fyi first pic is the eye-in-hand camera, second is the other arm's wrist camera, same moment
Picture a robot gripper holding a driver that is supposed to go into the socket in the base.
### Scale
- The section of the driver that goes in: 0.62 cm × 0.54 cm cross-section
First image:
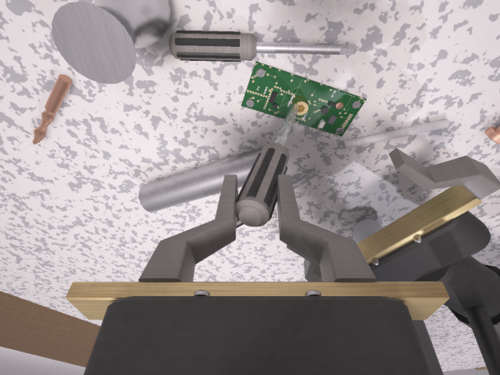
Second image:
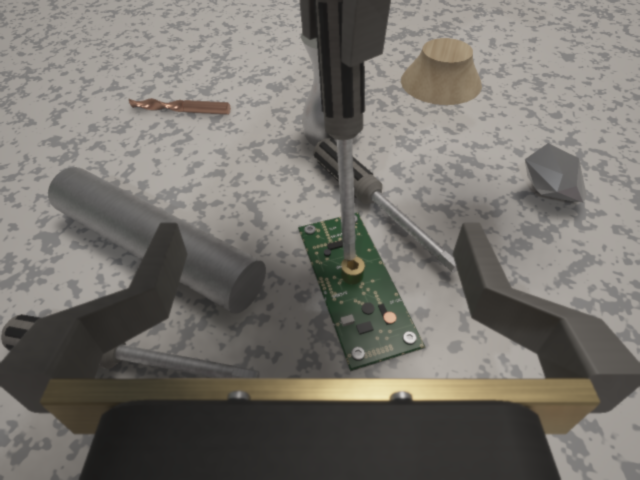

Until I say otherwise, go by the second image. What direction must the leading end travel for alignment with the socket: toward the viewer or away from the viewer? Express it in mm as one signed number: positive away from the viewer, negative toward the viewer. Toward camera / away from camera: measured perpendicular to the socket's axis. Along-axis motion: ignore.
-4.2

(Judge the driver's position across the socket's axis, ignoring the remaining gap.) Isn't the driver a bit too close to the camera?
No

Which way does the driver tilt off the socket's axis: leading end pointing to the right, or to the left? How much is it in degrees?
right, 4°

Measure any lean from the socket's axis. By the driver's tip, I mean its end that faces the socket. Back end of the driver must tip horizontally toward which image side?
Right

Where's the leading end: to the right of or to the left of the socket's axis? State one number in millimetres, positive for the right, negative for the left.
-1.8

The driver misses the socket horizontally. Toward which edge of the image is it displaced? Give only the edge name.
left

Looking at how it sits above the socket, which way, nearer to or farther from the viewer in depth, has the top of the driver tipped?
Away from the viewer

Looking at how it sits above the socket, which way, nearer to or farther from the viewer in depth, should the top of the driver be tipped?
Toward the viewer

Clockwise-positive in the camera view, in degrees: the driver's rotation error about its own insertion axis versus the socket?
-19°
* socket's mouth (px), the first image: (300, 108)
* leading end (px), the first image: (294, 107)
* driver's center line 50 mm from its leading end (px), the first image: (280, 141)
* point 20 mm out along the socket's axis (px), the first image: (303, 124)
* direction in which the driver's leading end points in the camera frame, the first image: [0.26, -0.60, 0.75]
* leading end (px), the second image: (349, 257)
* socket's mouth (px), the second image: (352, 265)
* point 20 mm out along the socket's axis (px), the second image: (354, 238)
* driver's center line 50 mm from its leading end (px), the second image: (345, 162)
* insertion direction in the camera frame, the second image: [0.03, 0.63, 0.77]
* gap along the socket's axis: 0.9 mm
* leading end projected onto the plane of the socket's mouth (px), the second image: (349, 258)
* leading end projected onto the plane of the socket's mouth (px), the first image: (294, 106)
